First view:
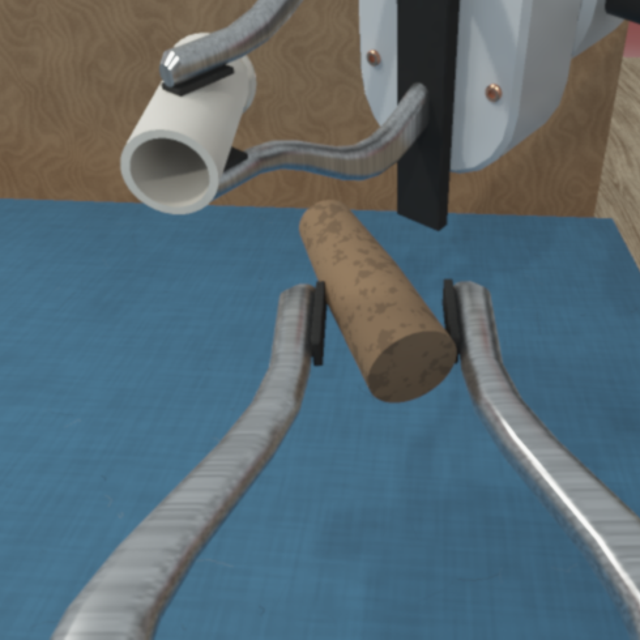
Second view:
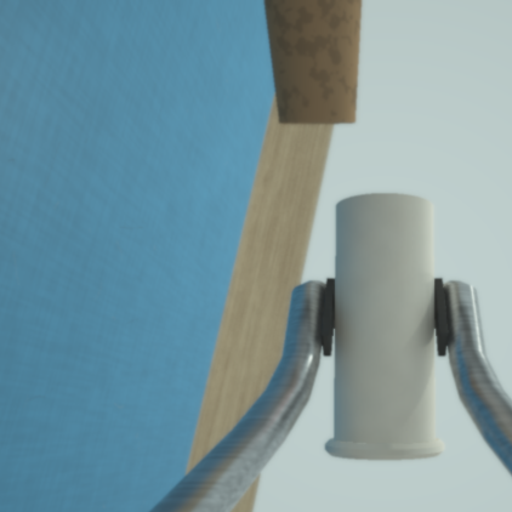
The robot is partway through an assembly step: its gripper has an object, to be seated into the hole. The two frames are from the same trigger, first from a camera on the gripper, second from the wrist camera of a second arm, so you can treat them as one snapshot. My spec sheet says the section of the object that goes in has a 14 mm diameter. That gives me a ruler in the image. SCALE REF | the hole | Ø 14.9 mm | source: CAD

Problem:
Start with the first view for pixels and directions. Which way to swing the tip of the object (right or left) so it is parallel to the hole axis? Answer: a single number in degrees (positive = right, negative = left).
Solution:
21
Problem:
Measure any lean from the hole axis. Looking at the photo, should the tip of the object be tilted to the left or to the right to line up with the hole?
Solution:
To the right.
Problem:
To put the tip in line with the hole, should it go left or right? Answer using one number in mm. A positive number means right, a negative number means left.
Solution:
-31
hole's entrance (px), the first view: (169, 173)
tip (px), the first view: (325, 224)
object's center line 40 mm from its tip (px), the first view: (409, 362)
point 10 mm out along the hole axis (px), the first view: (157, 202)
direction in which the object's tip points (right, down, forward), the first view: [-0.37, -0.62, 0.69]
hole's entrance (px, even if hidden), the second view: (384, 207)
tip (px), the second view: (317, 123)
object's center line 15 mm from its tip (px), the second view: (313, 8)
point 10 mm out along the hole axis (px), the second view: (384, 155)
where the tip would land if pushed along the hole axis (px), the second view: (317, 149)
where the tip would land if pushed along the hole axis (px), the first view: (326, 213)
